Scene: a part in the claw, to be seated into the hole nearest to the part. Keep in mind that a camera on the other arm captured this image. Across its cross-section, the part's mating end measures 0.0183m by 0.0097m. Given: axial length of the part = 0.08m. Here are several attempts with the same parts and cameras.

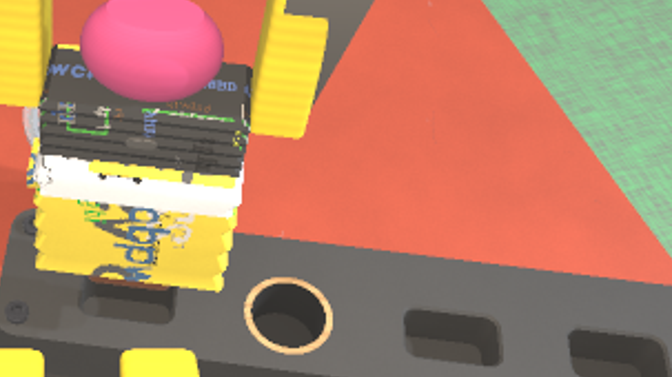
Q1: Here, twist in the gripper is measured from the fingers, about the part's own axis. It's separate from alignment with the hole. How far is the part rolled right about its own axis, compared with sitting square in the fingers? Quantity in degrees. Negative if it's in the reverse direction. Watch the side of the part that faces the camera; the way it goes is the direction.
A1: 0
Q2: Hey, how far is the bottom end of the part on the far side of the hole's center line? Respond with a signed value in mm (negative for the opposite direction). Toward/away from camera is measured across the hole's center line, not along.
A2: 0
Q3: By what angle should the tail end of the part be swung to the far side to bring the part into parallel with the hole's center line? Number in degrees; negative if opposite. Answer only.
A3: 0
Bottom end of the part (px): (130, 268)
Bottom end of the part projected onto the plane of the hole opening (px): (127, 294)
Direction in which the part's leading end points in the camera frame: [-0.02, 0.62, 0.79]

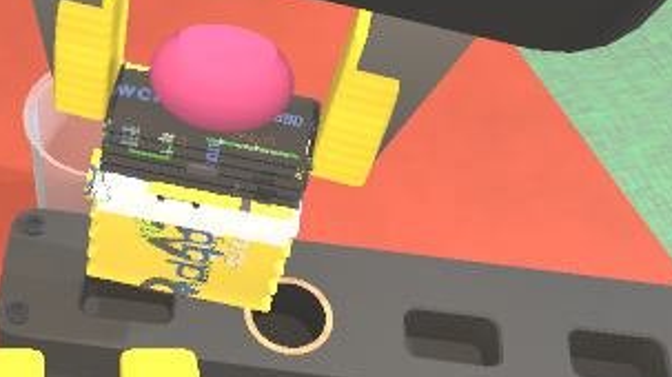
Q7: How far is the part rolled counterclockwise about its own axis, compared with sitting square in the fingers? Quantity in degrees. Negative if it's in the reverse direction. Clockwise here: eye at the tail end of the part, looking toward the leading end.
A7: +4
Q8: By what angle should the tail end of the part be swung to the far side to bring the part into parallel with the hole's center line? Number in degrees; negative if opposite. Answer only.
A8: +3
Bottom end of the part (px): (179, 277)
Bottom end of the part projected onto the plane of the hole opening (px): (175, 297)
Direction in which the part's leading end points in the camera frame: [-0.03, 0.57, 0.82]

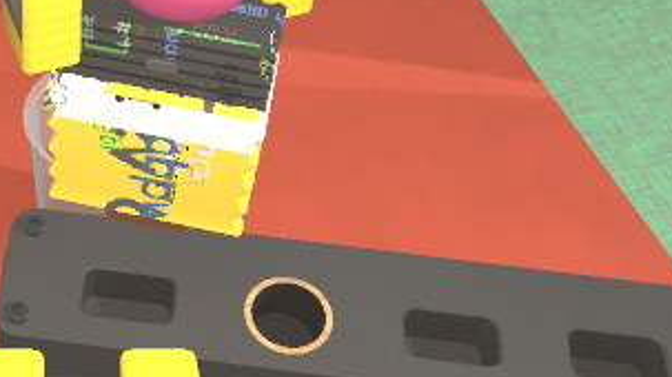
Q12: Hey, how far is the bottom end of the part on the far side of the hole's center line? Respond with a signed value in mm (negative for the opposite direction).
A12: +5
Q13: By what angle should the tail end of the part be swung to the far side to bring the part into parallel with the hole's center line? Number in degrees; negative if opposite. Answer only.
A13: +1
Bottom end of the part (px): (150, 208)
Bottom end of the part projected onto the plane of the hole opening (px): (142, 278)
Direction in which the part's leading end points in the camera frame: [-0.02, 0.60, 0.80]

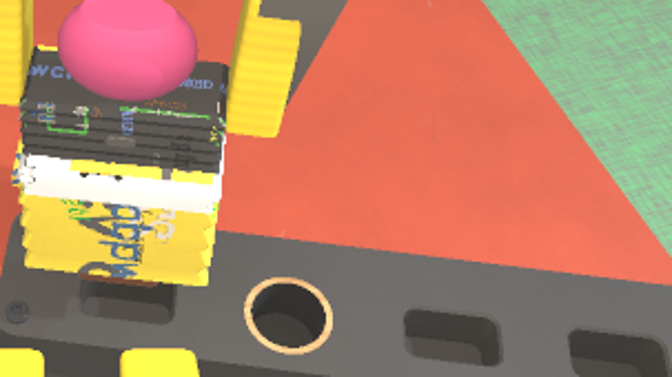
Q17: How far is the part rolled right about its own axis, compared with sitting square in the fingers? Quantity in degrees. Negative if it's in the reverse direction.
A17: 0
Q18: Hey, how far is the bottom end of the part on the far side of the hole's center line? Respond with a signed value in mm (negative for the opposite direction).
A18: +2
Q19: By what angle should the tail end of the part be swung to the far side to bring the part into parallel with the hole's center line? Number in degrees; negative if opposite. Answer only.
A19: 0
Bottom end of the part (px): (119, 265)
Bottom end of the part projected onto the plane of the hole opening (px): (118, 284)
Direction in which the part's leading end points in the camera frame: [0.01, 0.62, 0.79]
